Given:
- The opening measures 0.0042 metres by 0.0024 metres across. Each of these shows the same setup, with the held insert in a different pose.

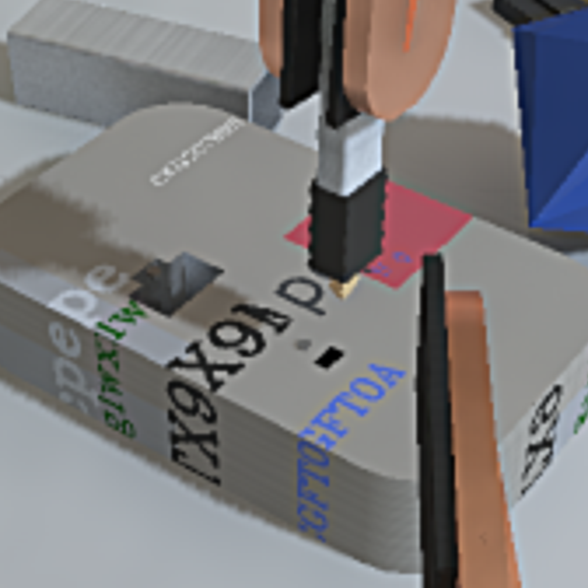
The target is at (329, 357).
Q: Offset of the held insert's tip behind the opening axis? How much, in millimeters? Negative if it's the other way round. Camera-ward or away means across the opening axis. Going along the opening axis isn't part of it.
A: 0.0
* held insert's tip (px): (343, 294)

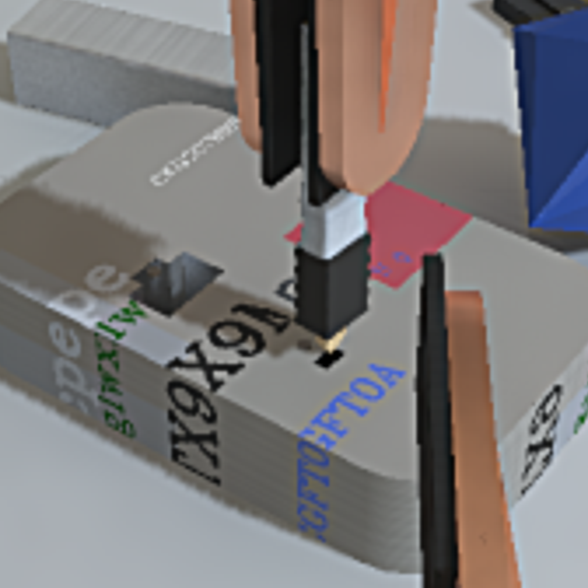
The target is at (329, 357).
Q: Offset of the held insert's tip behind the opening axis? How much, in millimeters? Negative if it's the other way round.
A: 1.3
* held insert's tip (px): (330, 347)

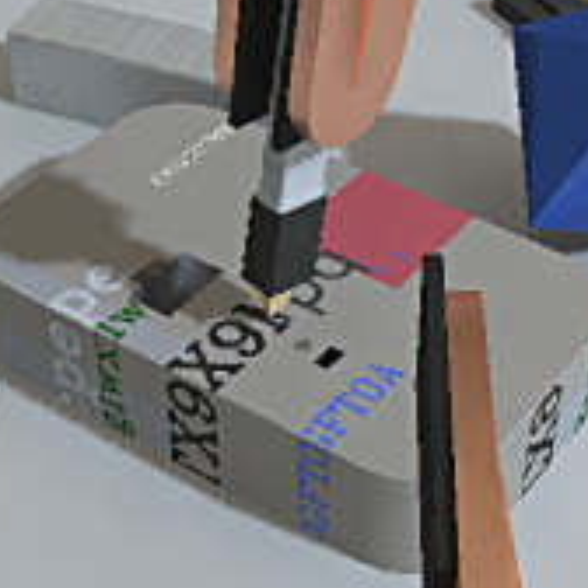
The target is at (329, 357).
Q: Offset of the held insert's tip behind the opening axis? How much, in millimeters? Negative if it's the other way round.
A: 6.0
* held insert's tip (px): (272, 310)

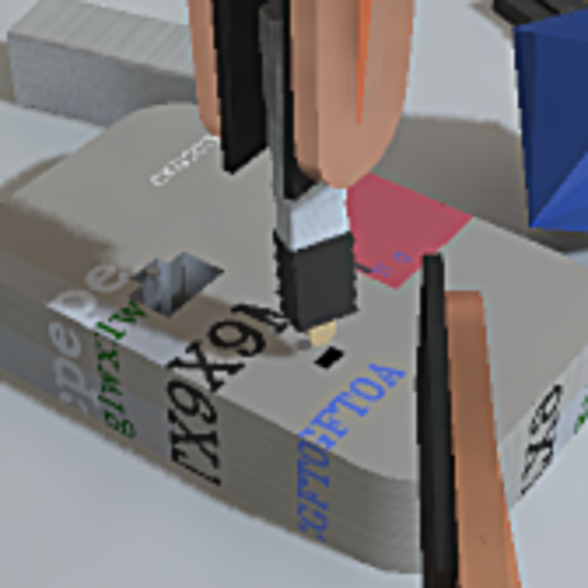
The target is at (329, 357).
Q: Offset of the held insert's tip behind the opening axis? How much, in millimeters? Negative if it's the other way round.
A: -1.4
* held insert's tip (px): (321, 342)

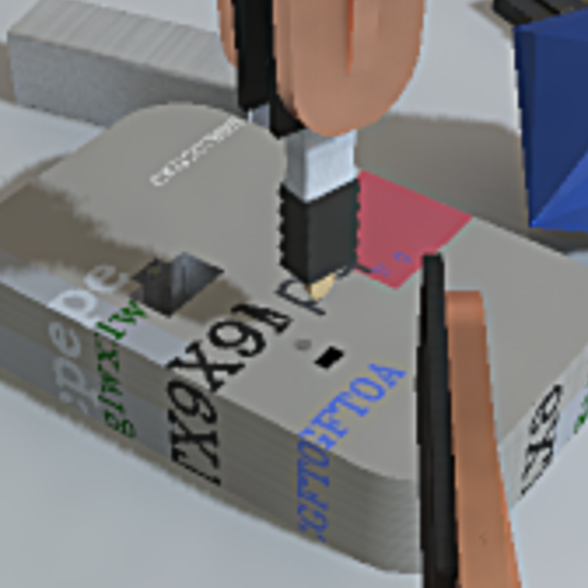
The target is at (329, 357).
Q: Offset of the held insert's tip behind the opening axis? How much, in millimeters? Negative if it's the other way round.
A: 3.1
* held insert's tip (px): (318, 296)

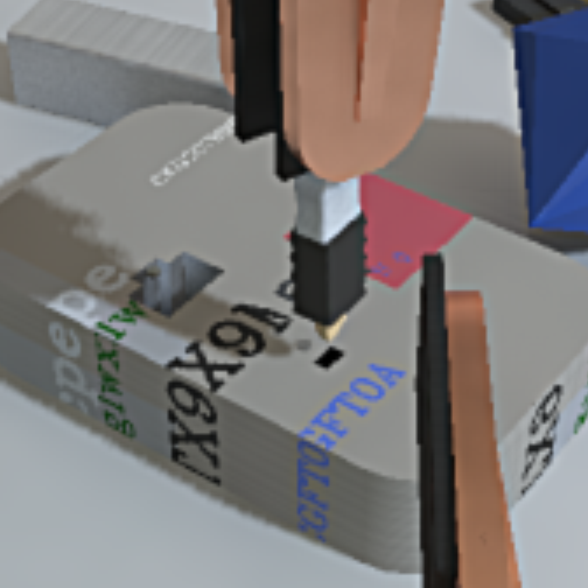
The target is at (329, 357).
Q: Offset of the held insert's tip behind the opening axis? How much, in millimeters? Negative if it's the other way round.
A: -1.9
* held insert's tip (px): (330, 337)

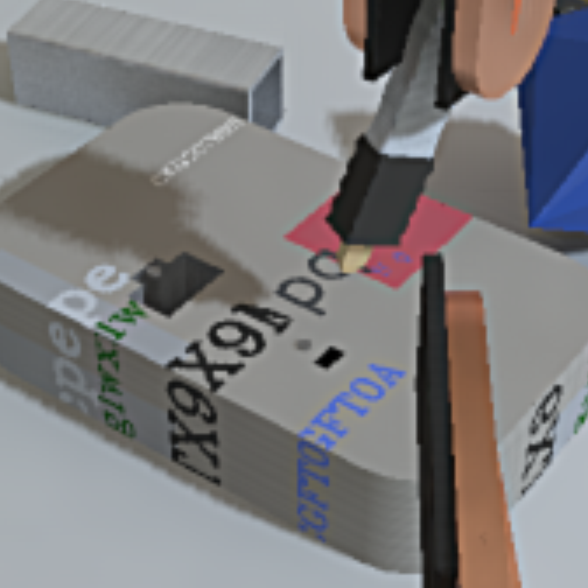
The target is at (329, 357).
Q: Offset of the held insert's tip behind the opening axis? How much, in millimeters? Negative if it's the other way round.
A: 2.8
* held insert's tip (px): (346, 270)

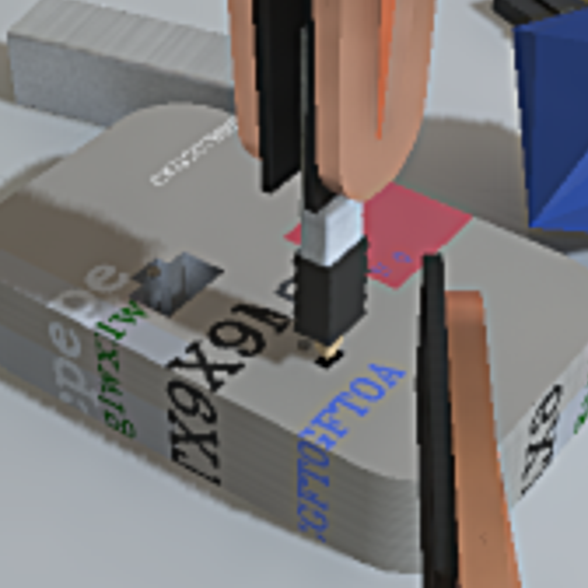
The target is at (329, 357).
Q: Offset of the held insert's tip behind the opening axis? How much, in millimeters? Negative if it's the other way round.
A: 0.0
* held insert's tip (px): (329, 354)
